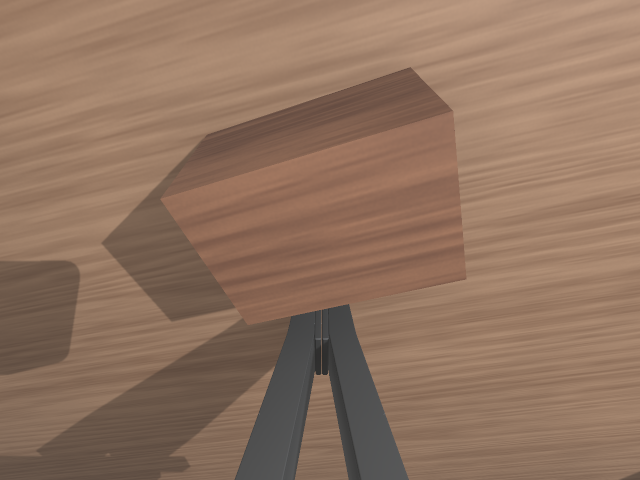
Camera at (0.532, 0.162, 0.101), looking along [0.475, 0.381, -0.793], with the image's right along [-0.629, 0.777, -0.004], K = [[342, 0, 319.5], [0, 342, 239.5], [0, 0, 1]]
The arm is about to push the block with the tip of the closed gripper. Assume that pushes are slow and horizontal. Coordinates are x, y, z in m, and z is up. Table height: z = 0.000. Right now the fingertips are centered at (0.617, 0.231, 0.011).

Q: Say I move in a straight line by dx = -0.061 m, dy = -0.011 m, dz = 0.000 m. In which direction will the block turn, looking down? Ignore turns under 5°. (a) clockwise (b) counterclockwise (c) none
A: b
